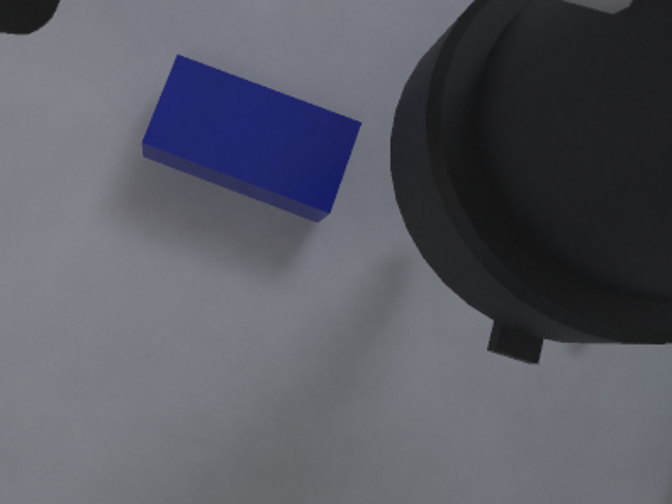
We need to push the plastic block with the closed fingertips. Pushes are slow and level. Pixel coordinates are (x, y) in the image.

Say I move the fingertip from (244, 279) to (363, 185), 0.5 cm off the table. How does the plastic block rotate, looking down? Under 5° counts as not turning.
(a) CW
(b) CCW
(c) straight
b
